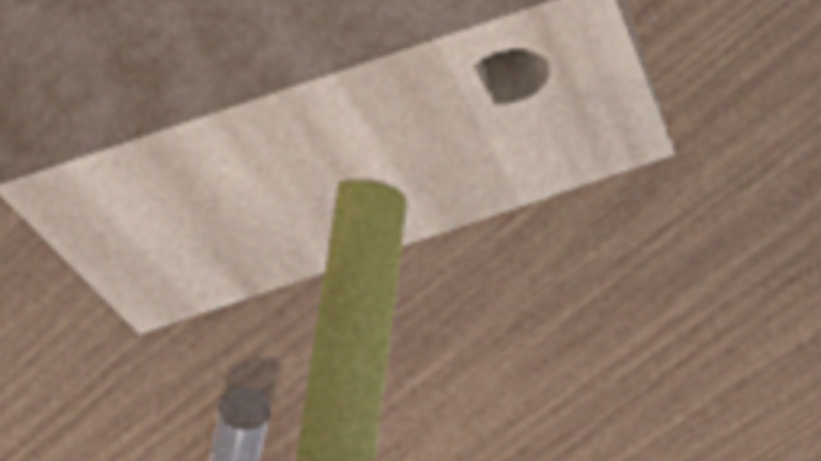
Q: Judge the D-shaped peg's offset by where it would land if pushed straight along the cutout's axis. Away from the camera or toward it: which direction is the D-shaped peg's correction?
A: Away from the camera.

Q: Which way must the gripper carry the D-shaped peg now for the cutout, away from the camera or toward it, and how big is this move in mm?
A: Away from the camera, 3 mm.

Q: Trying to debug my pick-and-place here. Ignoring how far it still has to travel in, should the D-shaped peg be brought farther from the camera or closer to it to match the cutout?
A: Farther

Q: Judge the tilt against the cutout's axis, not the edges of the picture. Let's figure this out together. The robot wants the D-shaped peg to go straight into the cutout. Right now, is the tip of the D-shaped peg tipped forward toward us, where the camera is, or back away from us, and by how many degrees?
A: Forward toward us, 4.4 degrees.

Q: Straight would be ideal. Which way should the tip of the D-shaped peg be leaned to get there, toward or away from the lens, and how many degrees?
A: Away from the lens, 4.4°

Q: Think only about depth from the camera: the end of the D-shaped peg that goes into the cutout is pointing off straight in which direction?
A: Toward the camera

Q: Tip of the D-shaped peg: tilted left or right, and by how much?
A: Right by 15.2°

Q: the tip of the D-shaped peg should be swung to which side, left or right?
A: left

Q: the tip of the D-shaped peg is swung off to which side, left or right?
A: right

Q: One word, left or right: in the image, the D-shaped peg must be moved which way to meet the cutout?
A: right

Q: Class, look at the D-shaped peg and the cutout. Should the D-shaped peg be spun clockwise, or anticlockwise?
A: anticlockwise

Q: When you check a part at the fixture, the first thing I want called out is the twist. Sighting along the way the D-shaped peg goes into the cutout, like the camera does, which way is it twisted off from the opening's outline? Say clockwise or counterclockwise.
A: clockwise
